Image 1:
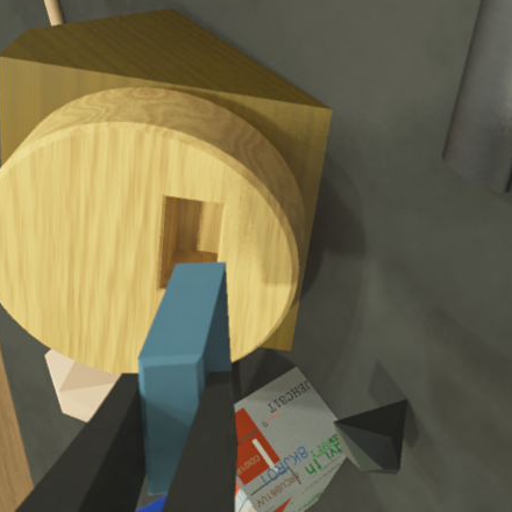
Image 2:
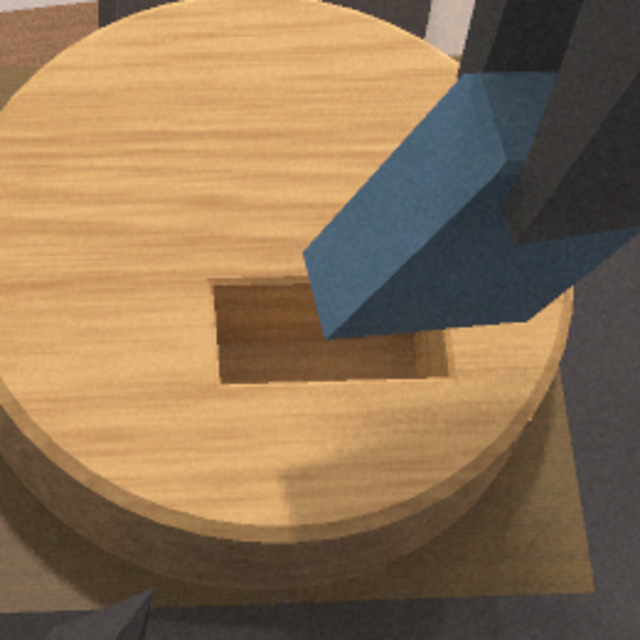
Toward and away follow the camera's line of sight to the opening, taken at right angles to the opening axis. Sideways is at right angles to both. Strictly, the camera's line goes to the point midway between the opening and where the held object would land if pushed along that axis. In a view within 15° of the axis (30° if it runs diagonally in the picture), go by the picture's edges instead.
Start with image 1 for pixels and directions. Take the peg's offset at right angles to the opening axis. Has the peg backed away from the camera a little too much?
No
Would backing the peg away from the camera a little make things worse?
No
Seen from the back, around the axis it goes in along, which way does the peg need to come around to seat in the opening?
Clockwise
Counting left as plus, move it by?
9.0 mm
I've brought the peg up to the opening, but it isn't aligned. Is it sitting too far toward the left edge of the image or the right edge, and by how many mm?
The right edge, 9.0 mm
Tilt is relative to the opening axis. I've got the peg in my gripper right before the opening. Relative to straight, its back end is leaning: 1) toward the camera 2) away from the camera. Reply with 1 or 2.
1
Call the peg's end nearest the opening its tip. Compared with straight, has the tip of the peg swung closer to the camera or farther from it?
farther
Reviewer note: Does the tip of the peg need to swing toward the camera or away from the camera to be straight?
The tip needs to swing 16° toward the camera.
